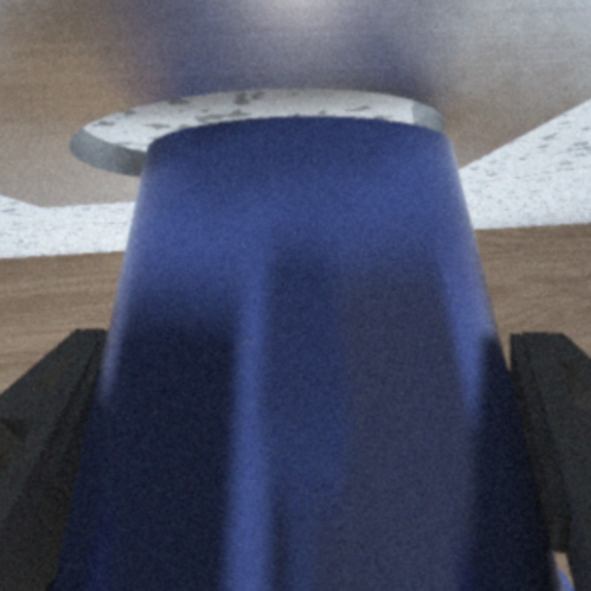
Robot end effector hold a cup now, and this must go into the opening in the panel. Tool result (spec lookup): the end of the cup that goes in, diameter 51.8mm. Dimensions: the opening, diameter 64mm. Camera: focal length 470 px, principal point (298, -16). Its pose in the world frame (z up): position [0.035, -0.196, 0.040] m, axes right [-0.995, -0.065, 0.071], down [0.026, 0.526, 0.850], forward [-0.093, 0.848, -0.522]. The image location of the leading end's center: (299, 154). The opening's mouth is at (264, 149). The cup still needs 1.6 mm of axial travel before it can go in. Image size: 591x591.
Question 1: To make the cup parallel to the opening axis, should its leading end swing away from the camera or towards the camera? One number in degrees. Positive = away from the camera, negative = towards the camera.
1

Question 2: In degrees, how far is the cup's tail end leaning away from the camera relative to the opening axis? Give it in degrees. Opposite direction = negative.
1

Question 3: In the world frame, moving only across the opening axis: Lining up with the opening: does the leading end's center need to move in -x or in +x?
+x

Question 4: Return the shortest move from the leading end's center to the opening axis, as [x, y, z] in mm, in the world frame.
[6.1, 1.5, 0.0]

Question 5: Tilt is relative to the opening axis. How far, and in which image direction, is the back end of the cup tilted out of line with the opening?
3° to the left

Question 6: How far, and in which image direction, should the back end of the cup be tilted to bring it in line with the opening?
3° to the right

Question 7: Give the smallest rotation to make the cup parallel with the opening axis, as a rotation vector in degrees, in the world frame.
[1, -3, 0]
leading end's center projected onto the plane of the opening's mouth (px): (298, 145)
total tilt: 3 deg
